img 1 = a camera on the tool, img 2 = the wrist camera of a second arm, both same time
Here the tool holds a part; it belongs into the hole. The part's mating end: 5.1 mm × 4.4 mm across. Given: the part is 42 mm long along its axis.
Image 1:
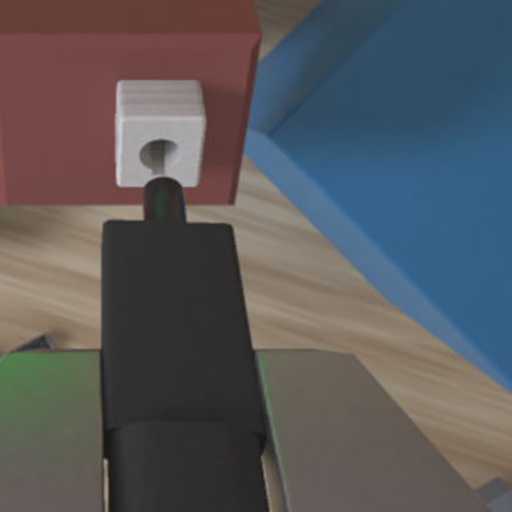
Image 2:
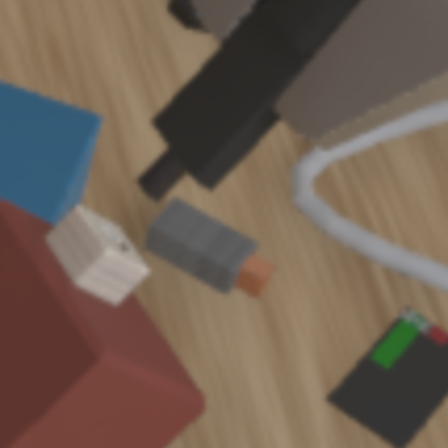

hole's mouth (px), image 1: [160, 155]
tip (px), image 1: [162, 190]
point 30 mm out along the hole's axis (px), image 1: [183, 389]
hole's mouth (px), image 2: [114, 237]
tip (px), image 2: [147, 191]
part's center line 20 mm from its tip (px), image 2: [248, 85]
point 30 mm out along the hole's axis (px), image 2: [264, 80]
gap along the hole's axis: 8.3 mm
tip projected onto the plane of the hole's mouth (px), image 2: [105, 234]
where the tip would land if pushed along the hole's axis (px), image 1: [157, 137]

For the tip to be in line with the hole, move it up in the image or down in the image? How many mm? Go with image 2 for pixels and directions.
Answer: down, 1.2 mm

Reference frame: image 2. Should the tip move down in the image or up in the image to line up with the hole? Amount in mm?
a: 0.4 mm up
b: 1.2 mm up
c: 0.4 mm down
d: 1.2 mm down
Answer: d

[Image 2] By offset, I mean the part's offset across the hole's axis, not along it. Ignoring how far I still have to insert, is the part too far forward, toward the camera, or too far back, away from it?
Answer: It's too far forward.

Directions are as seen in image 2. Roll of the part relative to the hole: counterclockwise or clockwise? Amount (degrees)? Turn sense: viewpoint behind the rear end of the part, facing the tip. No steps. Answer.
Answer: clockwise, 2 deg

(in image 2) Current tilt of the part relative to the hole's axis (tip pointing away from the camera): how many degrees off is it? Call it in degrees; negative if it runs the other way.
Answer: 2

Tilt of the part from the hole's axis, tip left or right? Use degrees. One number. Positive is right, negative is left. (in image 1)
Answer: 1
